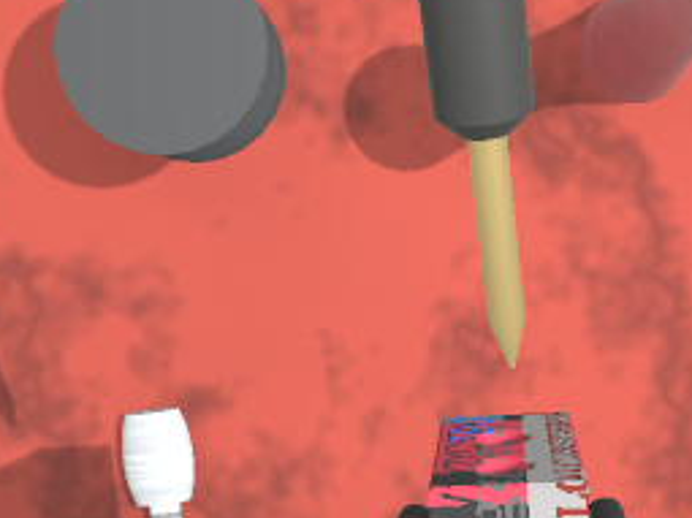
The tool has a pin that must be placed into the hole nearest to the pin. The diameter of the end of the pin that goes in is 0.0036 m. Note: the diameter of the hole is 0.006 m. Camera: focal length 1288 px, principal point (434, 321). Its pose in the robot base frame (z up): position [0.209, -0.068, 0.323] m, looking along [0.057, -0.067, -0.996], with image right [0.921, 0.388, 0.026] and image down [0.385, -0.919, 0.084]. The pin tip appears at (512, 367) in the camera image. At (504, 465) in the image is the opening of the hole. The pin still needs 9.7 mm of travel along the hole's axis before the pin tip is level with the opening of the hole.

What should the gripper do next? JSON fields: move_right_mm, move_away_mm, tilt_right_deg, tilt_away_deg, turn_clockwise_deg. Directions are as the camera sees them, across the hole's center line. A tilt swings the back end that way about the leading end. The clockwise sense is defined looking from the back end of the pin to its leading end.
{"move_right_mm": -1.2, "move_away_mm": -1.3, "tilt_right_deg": 3, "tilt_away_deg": 17, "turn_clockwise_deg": 0}

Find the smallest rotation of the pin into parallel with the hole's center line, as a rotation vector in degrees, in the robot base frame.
[-16, -7, -5]

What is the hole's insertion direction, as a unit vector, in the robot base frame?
[0.44, -0.90, -0.07]

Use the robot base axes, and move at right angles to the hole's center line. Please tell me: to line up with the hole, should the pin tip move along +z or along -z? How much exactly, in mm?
+z, 1.2 mm

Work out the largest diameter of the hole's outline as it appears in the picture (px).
60 px

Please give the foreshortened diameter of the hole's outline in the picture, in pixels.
16 px

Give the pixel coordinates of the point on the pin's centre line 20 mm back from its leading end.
(491, 178)

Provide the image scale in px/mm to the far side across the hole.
2.7

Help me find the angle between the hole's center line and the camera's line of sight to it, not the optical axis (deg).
75°

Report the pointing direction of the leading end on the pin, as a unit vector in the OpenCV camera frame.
[0.12, 0.89, 0.44]

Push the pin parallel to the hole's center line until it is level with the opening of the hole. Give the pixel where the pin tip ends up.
(516, 461)
